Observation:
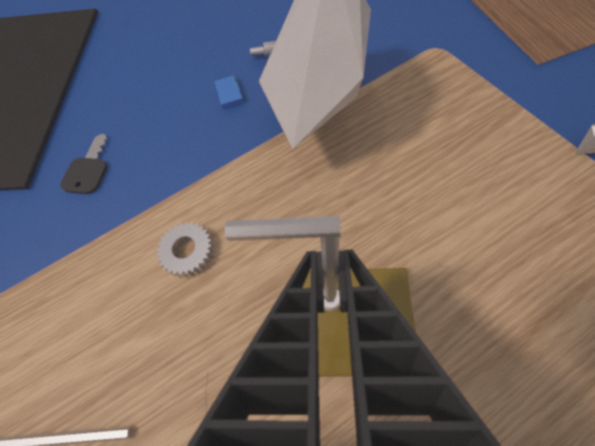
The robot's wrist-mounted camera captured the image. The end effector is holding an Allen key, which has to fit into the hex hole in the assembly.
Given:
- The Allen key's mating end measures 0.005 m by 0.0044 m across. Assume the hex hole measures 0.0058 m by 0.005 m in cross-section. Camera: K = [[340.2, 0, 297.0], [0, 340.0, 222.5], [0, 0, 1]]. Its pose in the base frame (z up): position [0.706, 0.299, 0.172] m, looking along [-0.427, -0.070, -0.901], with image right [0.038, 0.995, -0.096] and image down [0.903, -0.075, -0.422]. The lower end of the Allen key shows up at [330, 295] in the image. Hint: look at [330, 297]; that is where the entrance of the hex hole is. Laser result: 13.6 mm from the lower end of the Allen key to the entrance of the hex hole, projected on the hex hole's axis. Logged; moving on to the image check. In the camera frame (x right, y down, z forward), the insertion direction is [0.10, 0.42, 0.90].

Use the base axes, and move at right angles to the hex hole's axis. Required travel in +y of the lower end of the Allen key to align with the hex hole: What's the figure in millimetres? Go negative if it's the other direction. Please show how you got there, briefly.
Move right ≈ -0.2 mm, along [0.04, 1.00, 0.00]
Move down in the image ≈ -2.3 mm, along [1.00, -0.04, 0.00]
y: -0.2 × 1.0 + -2.3 × -0.04 = -0.1 mm
Final answer: -0.1
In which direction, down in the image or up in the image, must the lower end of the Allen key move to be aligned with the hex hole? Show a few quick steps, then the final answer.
Tip at [330, 295], hex hole at [330, 297]
Gap along the axis ≈ 13.6 mm
Pushed straight in, it lands at [331, 302]
Its miss has a component of 4.9 px down in the image
Scale that way ≈ 2.13 px/mm
Offset = 4.9 / 2.13 = 2.3 mm
Final answer: up
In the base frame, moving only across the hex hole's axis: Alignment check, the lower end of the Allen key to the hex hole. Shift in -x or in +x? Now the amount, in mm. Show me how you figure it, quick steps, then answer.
Move right ≈ -0.2 mm, along [0.04, 1.00, 0.00]
Move down in the image ≈ -2.3 mm, along [1.00, -0.04, 0.00]
x: -0.2 × 0.04 + -2.3 × 1.0 = -2.3 mm
Final answer: -x, 2.3 mm
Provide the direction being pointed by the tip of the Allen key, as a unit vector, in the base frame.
[0.00, 0.00, -1.00]
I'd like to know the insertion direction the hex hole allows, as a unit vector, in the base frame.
[0.00, 0.00, -1.00]
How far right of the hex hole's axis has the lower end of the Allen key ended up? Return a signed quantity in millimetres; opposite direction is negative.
0.2
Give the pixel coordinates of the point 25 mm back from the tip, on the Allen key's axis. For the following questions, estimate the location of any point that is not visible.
[330, 279]
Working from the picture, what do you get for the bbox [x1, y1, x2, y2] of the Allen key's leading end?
[325, 290, 336, 300]
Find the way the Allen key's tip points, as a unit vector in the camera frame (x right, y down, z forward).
[0.09, 0.42, 0.90]
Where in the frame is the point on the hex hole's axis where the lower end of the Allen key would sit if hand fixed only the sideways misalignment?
[330, 290]
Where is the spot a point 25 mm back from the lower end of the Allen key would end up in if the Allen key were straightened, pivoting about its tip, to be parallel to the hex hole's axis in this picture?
[330, 279]
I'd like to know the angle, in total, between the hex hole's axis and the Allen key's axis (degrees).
0°
